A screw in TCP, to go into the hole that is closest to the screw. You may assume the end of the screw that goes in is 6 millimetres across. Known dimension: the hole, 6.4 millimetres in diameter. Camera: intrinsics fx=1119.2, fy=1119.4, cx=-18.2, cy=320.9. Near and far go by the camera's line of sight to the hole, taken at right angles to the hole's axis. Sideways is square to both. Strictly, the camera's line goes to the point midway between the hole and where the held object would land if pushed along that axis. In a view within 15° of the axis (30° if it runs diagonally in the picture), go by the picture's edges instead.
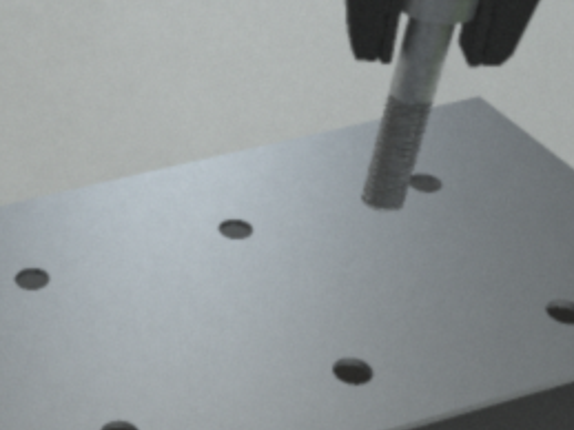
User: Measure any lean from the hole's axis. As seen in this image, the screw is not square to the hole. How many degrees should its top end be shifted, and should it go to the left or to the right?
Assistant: 2 degrees, to the left
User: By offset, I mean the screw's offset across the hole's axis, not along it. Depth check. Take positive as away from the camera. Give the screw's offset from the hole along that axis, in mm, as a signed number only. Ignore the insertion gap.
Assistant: -2
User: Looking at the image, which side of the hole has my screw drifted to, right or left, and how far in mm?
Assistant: Left, 2 mm
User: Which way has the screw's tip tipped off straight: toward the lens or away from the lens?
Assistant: Toward the lens, by 7°.
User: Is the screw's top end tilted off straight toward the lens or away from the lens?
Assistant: Away from the lens, 7 degrees.
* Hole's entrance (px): (352,371)
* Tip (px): (381,202)
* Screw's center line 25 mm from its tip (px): (428,31)
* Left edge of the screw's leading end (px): (360,197)
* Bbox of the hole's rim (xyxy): [332, 357, 373, 385]
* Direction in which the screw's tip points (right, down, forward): [-0.03, 0.81, 0.59]
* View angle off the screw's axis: 62 degrees
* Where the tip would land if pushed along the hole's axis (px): (341,376)
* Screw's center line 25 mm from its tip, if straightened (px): (419,39)
